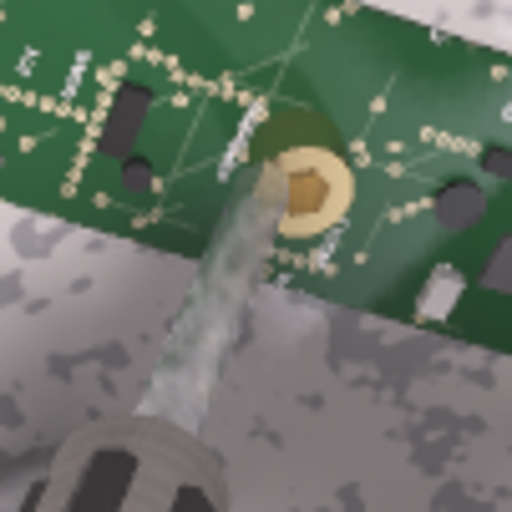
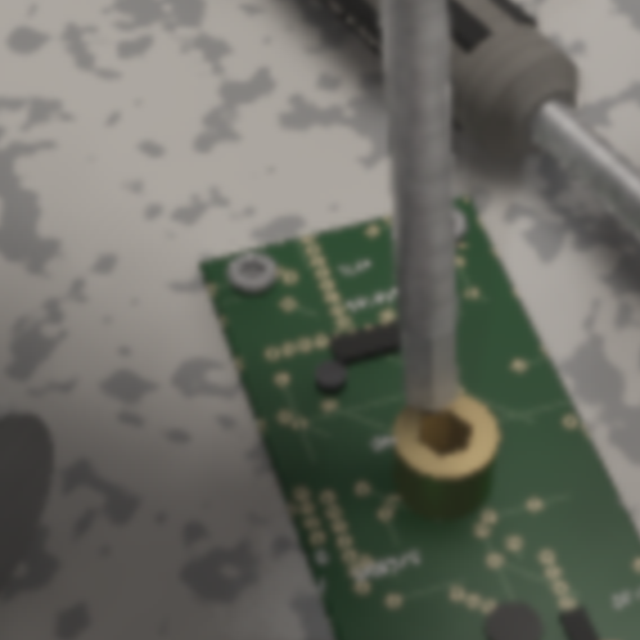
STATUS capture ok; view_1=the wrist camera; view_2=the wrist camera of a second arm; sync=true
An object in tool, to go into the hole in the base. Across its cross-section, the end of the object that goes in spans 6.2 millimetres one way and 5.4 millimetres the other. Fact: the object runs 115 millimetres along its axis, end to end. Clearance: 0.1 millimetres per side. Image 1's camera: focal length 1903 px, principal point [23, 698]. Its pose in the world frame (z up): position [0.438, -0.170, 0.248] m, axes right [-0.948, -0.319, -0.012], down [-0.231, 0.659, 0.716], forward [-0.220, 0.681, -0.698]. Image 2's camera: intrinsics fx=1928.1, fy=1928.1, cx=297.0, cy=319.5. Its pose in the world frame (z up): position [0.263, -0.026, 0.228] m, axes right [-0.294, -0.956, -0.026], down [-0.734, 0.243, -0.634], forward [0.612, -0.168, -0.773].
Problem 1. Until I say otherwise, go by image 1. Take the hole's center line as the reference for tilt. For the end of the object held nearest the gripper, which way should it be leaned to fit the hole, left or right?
right
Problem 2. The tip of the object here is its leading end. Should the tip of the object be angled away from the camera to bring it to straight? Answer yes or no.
no
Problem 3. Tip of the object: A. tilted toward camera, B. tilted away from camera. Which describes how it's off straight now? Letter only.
B
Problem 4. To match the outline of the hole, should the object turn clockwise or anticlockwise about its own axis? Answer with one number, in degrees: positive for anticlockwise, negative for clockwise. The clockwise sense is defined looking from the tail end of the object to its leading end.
-18.6
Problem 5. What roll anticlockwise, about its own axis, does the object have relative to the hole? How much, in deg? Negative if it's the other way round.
18.6
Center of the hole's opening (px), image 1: [302, 192]
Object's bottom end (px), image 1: [264, 185]
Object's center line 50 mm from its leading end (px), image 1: [173, 409]
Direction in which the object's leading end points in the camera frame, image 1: [0.26, -0.60, 0.75]
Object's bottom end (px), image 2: [430, 396]
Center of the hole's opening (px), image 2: [445, 433]
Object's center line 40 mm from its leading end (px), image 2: [416, 65]
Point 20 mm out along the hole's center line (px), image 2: [452, 314]
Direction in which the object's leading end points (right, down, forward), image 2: [0.07, 0.82, 0.57]
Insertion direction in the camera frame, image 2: [0.03, 0.63, 0.77]
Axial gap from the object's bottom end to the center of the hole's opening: 0.9 mm
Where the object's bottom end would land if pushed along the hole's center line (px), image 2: [430, 401]
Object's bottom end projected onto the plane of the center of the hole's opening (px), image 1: [264, 181]
